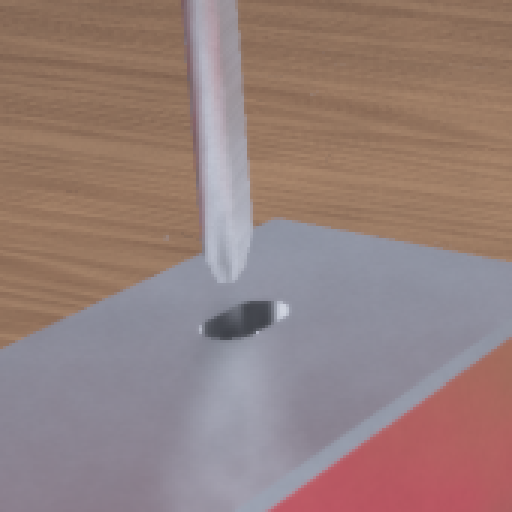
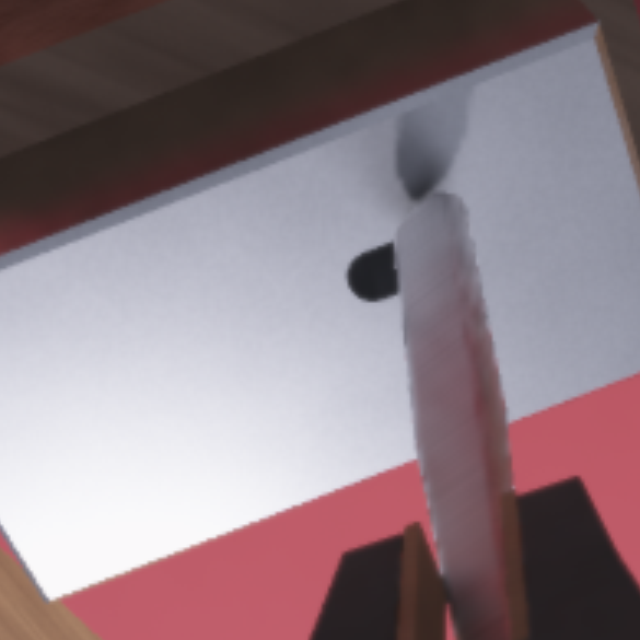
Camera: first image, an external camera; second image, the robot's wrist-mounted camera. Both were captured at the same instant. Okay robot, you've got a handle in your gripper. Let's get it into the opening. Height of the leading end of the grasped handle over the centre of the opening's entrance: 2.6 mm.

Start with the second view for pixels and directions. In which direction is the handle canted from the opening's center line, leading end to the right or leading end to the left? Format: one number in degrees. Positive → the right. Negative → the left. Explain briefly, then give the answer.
Leading end at (427, 210)
50 mm back along its center line: (461, 431)
If it were straight, that would be at (501, 404)
The difference has a component of 47.5 px to the left
At about 10.54 px/mm, that's 47.5 / 10.54 = 4.5 mm
Its tail end leans asin(4.5 / 50) = 5° that way, so its leading end points to the right
Answer: 5
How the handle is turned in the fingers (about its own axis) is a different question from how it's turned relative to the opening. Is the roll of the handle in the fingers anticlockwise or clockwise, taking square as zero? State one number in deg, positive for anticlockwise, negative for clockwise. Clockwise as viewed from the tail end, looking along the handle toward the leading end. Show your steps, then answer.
Across its leading end, its midline runs from (408, 225) to (447, 195)
Square in the fingers, that would run from (404, 218) to (451, 202)
So it's rolled about 20° anticlockwise
Answer: 20
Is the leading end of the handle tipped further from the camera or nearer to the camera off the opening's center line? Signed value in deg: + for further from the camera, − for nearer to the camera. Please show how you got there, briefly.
Leading end at (427, 210)
50 mm back along its center line: (461, 431)
If it were straight, that would be at (501, 404)
The difference has a component of 14.3 px further from the camera
At about 9.18 px/mm, that's 14.3 / 9.18 = 1.6 mm
Its tail end leans asin(1.6 / 50) = 2° that way, so its leading end points nearer to the camera
Answer: -2
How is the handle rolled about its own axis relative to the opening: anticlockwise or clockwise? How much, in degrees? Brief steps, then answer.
Across its leading end, its midline runs from (408, 225) to (447, 195)
Matched to the opening, that would run from (404, 218) to (451, 202)
So it's rolled about 20° anticlockwise
Answer: 20° anticlockwise
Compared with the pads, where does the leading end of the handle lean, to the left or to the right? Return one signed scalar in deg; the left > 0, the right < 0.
0
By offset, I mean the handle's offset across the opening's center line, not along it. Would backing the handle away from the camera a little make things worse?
No
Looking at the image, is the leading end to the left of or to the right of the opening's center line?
right
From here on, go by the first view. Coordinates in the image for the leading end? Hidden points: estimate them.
(230, 272)
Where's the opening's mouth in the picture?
(245, 319)
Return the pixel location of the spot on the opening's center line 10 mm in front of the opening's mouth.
(242, 237)
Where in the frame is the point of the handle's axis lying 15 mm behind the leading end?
(221, 155)
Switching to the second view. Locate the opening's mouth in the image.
(396, 267)
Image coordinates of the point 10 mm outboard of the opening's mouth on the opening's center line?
(406, 300)
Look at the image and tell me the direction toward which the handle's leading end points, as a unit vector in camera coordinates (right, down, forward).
[-0.11, -0.60, 0.80]
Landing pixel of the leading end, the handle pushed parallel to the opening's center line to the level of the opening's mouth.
(424, 203)
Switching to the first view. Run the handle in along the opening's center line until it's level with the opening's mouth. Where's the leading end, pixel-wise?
(231, 292)
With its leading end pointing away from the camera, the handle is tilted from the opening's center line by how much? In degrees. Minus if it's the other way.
5
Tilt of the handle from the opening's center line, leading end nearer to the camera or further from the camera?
further
